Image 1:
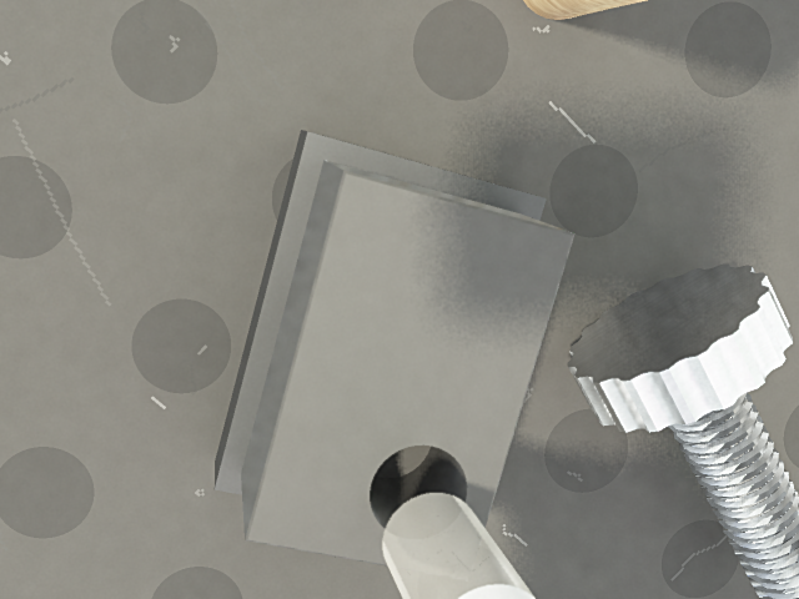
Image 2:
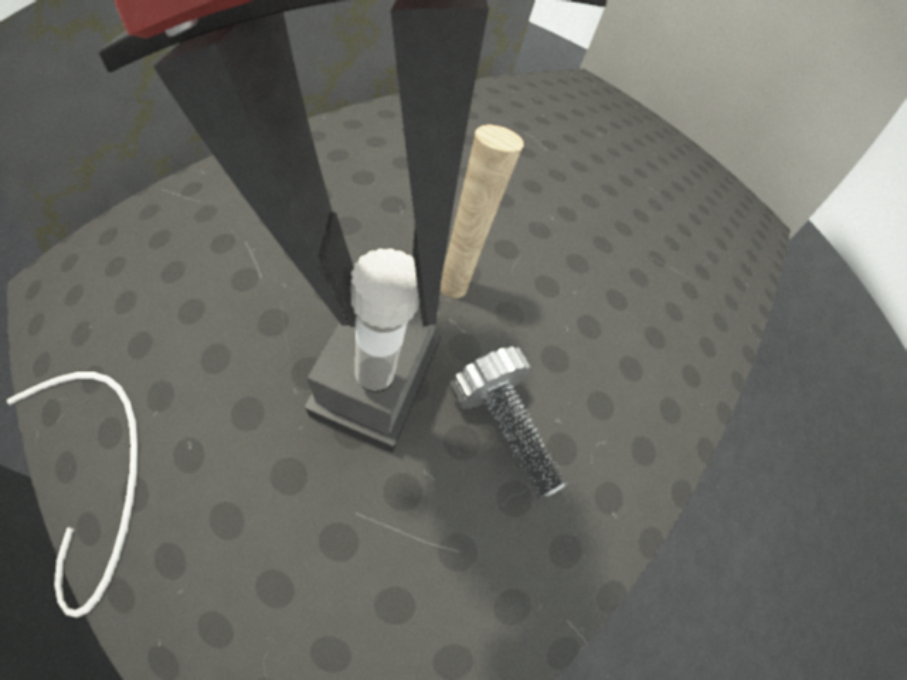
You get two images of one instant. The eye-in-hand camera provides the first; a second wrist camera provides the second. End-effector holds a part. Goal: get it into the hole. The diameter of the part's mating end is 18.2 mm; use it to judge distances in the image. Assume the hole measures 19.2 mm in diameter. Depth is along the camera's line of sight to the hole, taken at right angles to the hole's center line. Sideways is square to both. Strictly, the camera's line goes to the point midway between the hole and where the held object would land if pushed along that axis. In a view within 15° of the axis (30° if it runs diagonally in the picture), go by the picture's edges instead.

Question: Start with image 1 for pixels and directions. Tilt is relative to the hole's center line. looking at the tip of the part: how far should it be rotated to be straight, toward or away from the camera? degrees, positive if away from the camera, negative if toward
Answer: +2°
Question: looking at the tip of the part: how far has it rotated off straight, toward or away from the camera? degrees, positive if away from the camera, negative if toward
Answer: -2°
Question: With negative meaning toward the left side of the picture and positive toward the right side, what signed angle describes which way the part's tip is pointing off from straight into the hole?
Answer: -2°
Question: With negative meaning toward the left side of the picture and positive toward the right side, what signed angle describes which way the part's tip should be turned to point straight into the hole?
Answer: +2°
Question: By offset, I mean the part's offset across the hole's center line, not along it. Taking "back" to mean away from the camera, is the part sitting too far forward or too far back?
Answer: too far back
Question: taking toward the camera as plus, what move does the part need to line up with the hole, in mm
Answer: +4 mm
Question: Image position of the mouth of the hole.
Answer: [418, 492]
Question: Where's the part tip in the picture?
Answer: [429, 537]
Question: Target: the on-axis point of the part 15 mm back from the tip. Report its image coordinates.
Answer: [452, 576]
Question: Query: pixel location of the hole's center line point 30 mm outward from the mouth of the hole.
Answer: [455, 563]
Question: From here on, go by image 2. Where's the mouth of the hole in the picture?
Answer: [375, 374]
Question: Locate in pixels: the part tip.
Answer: [374, 373]
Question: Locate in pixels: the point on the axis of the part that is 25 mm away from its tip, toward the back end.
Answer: [377, 348]
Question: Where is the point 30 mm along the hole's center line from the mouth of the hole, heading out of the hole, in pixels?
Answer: [376, 344]
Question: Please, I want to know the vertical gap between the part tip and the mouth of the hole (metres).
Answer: 0.010
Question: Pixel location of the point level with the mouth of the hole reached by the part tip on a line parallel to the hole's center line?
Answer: [374, 382]
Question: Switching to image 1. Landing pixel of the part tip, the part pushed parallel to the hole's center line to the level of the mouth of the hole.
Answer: [418, 514]
